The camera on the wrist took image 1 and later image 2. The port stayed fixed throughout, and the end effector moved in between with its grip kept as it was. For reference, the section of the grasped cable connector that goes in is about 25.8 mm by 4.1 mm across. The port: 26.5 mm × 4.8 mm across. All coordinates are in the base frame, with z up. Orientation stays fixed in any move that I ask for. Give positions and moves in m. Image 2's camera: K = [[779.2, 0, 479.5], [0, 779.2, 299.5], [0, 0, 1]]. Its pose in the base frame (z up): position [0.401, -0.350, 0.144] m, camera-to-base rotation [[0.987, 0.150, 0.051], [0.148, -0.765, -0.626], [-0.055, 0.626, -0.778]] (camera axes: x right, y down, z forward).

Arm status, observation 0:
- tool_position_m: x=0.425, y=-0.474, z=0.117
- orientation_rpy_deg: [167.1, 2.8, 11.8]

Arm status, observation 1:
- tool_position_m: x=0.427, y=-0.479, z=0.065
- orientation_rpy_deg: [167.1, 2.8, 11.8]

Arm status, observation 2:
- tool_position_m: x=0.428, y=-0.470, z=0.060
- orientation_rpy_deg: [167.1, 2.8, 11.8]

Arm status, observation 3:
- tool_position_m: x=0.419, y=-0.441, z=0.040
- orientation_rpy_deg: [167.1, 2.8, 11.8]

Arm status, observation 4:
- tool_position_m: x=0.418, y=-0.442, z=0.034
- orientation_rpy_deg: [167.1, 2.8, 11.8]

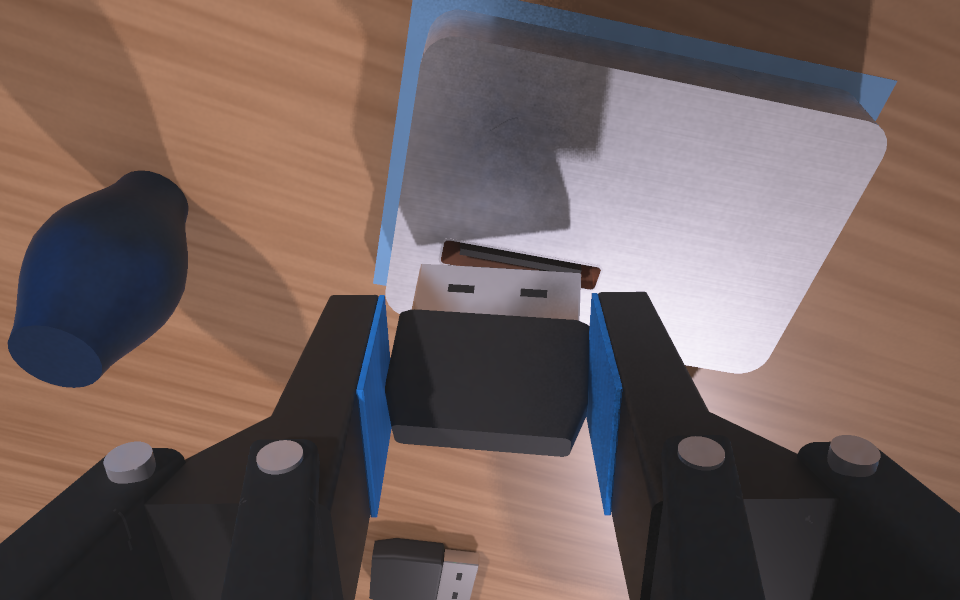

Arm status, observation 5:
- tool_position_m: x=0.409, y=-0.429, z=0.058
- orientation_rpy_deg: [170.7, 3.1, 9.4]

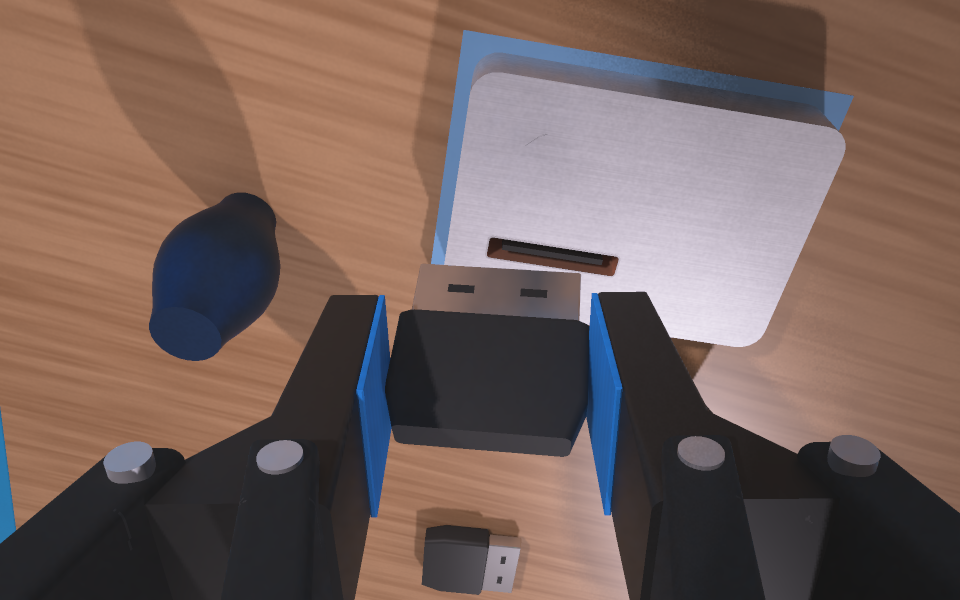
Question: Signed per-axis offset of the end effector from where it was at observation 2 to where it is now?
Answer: x=-0.019, y=0.041, z=-0.002
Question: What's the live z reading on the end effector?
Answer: 0.058
